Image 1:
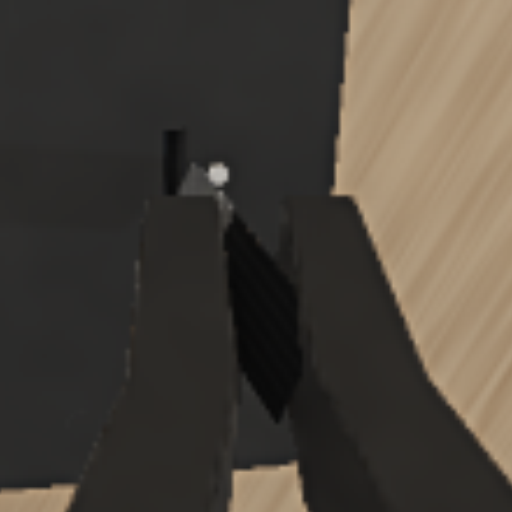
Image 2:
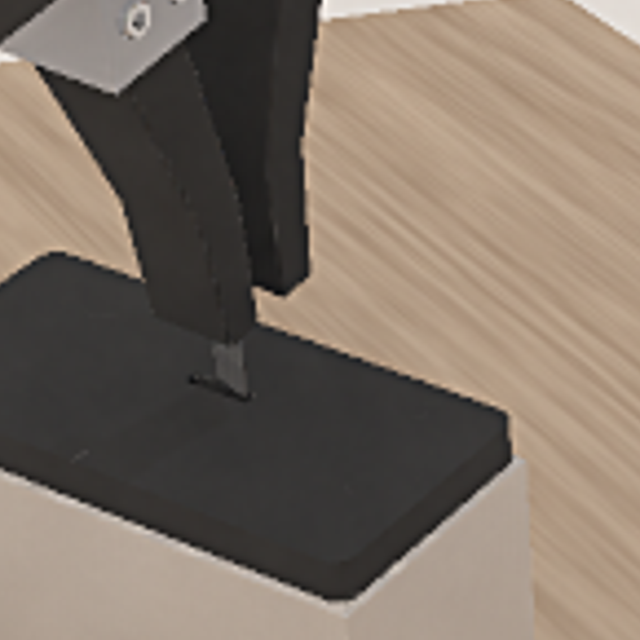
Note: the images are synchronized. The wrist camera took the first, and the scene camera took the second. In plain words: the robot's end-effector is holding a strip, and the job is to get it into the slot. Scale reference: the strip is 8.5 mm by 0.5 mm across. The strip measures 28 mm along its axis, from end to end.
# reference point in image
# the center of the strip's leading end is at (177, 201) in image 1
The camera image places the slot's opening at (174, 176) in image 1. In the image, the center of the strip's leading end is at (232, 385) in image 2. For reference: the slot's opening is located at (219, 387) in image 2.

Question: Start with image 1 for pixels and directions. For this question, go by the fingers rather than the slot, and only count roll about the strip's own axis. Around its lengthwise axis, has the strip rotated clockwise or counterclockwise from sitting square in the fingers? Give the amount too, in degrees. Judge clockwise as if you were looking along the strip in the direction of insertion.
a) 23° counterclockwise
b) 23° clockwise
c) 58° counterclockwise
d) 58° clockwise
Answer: b
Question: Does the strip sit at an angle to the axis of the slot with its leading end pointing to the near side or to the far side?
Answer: far side
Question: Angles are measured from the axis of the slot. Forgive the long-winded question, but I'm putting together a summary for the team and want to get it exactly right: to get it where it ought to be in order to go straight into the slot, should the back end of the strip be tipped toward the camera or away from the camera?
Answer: Away
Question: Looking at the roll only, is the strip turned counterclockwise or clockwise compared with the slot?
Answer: clockwise
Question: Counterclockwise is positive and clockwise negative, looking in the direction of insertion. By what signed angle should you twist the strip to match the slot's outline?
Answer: +25°
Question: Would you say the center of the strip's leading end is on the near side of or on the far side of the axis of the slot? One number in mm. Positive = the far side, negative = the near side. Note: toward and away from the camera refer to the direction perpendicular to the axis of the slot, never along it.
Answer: 2
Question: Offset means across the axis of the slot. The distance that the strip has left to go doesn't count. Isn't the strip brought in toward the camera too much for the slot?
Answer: No
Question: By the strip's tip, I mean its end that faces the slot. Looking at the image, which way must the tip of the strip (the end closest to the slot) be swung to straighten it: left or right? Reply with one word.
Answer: right
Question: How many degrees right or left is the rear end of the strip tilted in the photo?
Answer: 11° right.
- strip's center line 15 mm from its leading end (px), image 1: (236, 285)
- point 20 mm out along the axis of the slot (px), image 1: (216, 318)
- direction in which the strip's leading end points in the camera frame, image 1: [-0.27, -0.33, 0.90]
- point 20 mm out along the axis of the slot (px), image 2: (205, 258)
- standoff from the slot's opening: 1 mm
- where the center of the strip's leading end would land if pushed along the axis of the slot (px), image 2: (233, 391)
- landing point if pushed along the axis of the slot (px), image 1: (175, 196)
